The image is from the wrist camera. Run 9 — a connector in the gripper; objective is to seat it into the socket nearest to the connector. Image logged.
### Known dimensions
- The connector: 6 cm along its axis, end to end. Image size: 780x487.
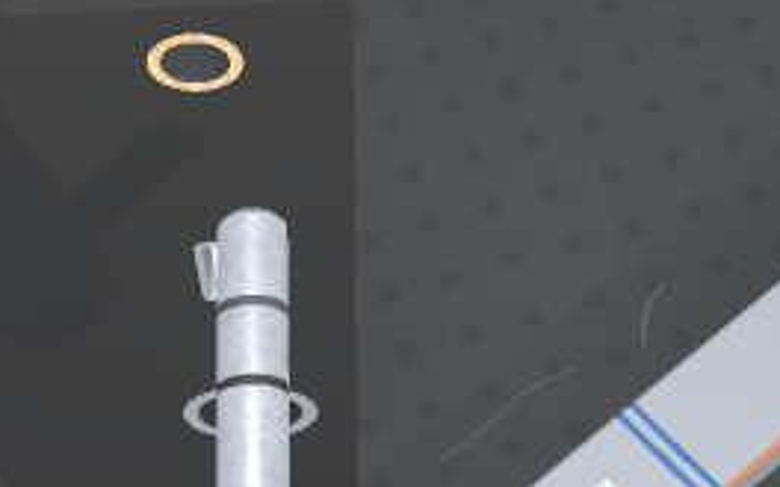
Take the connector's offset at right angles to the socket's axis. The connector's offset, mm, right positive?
5.2 mm
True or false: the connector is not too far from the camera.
False
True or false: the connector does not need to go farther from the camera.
True
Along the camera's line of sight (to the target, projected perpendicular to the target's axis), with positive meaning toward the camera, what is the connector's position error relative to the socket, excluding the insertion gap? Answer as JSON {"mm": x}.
{"mm": -3.8}
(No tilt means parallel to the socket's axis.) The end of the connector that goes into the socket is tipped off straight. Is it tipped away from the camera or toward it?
toward
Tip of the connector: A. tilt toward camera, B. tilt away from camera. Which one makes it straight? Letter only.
B
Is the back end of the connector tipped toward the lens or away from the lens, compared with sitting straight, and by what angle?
Away from the lens, 3.3°
